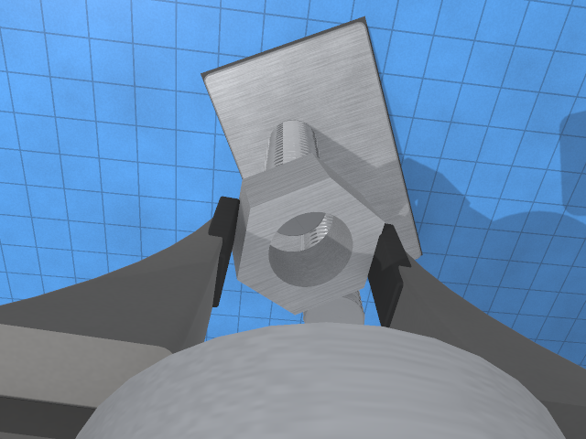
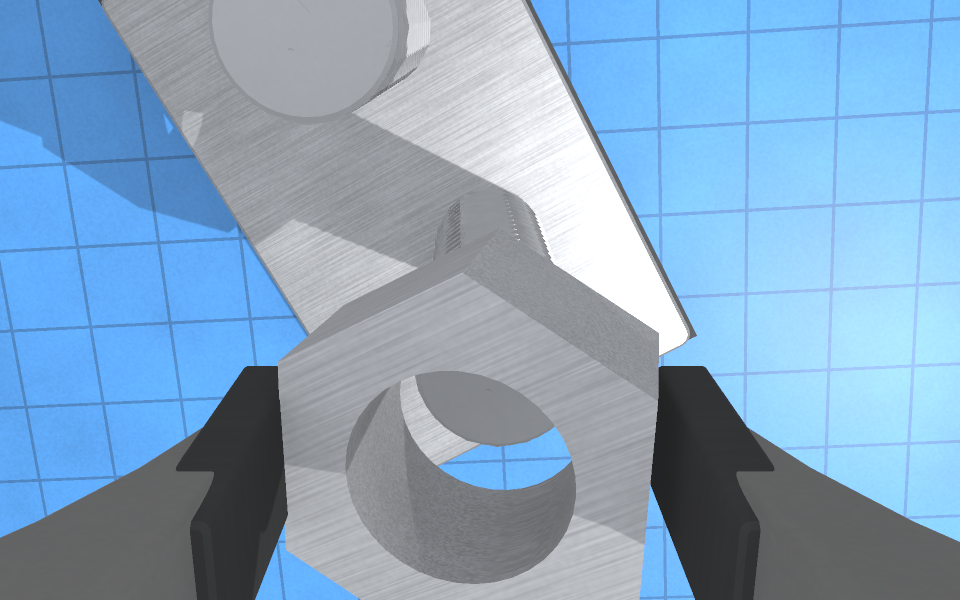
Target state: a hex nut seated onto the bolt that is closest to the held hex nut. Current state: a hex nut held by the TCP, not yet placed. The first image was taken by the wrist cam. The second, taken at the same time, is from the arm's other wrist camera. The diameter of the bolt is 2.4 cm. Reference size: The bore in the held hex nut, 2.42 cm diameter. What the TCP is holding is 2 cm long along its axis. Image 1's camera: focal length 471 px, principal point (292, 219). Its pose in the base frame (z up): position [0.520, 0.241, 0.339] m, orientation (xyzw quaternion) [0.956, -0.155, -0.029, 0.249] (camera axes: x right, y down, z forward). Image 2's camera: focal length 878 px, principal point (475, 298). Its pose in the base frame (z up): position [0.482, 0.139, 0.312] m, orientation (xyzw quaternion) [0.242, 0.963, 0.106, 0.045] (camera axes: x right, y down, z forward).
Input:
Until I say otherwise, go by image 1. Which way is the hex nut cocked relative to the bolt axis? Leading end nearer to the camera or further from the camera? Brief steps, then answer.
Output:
Leading end at (296, 218)
20 mm back along its center line: (311, 250)
If it were straight, that would be at (296, 248)
The difference has a component of 2.2 px further from the camera
At about 3.14 px/mm, that's 2.2 / 3.14 = 0.7 mm
Its back end leans asin(0.7 / 20) = 2° that way, so its leading end points nearer to the camera
Answer: nearer
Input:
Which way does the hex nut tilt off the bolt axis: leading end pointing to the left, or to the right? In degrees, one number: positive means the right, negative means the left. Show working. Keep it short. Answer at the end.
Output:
Leading end at (296, 218)
20 mm back along its center line: (311, 250)
If it were straight, that would be at (296, 248)
The difference has a component of 14.2 px to the right
At about 3.58 px/mm, that's 14.2 / 3.58 = 4.0 mm
Its back end leans asin(4.0 / 20) = 12° that way, so its leading end points to the left
Answer: -12
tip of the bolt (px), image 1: (293, 206)
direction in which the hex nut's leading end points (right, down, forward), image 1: [-0.20, -0.44, 0.87]
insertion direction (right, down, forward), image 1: [0.00, -0.42, 0.91]
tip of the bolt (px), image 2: (500, 370)
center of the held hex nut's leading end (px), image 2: (493, 402)
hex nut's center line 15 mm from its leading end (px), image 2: (468, 457)
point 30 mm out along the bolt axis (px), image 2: (508, 478)
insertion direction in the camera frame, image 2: [0.00, -0.29, 0.96]
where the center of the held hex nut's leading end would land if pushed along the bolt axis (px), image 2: (492, 372)
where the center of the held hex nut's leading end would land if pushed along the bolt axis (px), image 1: (296, 206)
